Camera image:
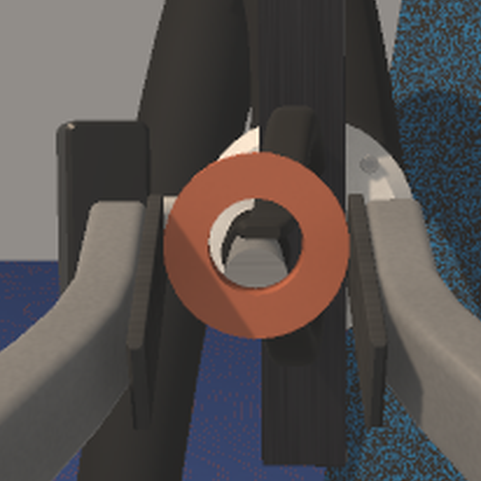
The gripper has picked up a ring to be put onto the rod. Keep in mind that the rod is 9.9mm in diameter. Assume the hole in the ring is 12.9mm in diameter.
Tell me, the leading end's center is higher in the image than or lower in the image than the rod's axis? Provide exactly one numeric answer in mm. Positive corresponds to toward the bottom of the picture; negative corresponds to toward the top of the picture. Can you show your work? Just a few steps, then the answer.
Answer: Leading end at x=255, y=241, rod at x=255, y=281
Gap along the axis ≈ 10.9 mm
Pushed straight on, it lands at x=255, y=236
Its miss has a component of 45.0 px toward the top of the picture
Scale that way ≈ 6.71 px/mm
Offset = 45.0 / 6.71 = 6.7 mm
So: -6.7

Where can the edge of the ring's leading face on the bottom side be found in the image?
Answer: x=255, y=329

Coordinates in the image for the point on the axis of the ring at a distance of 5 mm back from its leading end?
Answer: x=256, y=245

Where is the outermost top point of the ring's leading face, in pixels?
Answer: x=256, y=152

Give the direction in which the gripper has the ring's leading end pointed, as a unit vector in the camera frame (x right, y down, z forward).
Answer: [-0.01, -0.10, 0.99]

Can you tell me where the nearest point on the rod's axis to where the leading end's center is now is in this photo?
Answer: x=255, y=289
